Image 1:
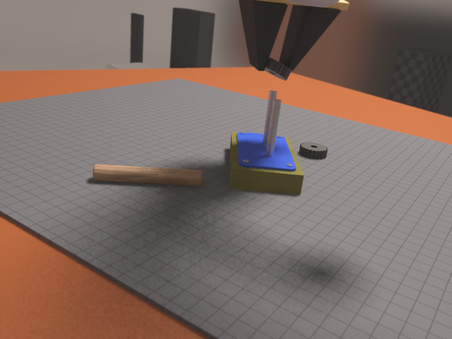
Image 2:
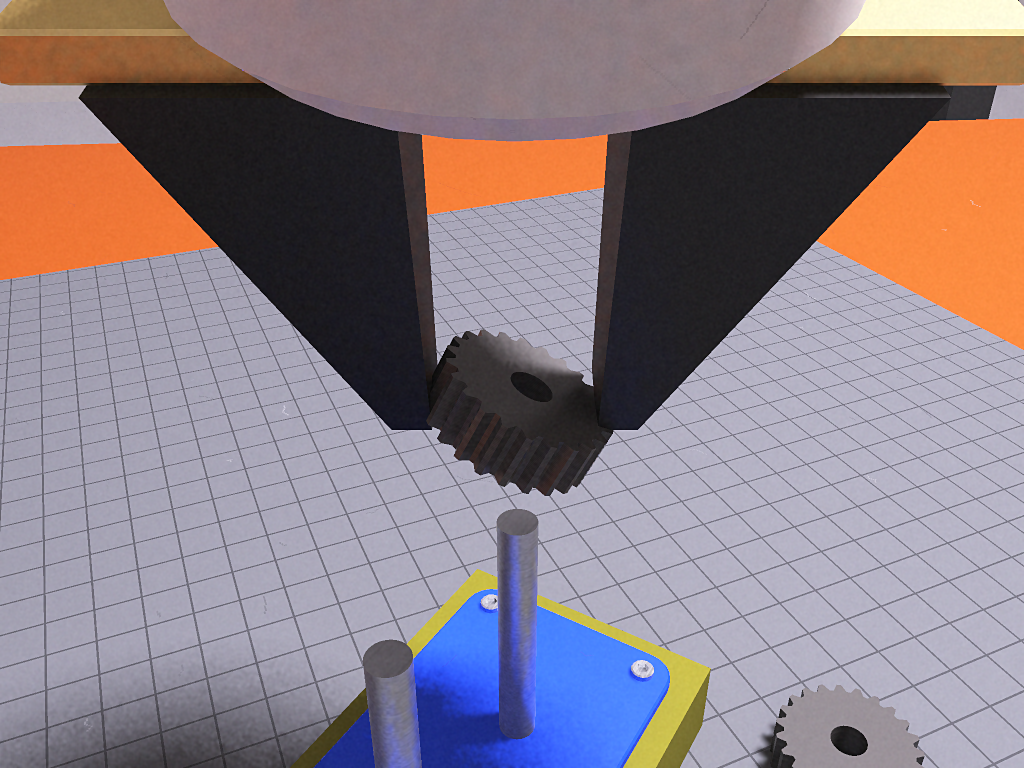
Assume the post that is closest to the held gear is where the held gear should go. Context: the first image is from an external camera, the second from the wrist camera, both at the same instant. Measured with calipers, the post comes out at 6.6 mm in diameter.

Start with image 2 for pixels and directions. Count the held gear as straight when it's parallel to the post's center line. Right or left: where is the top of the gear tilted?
right

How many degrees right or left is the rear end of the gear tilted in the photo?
26° right.

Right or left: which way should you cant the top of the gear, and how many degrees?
Left, 26 degrees

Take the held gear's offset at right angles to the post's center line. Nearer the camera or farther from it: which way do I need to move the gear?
Nearer the camera.

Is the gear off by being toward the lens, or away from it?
Away from the lens, 2.8 mm.

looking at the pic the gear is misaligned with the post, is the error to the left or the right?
to the left

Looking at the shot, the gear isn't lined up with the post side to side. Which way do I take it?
Right

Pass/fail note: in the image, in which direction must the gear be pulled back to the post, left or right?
Right
